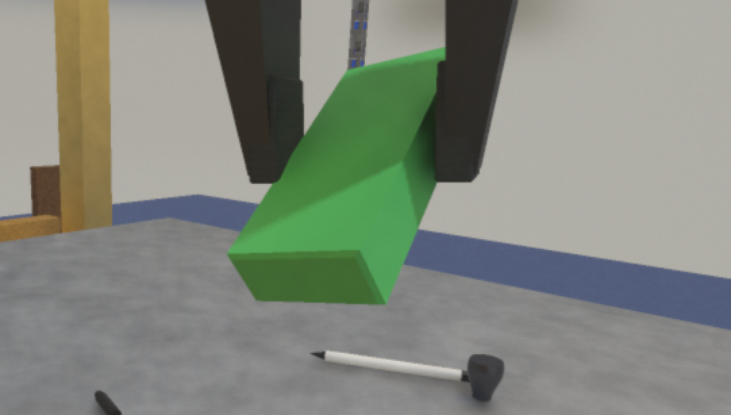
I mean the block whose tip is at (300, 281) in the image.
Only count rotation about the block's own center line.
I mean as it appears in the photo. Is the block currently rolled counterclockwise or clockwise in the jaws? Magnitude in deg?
Counterclockwise, 13.3 degrees

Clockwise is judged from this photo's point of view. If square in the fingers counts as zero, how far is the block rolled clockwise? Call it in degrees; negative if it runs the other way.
-13.3

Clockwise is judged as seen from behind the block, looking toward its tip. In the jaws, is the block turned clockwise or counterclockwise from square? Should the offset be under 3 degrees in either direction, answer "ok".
Clockwise

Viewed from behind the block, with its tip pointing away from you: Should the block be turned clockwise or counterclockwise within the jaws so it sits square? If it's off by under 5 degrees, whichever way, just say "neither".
Counterclockwise
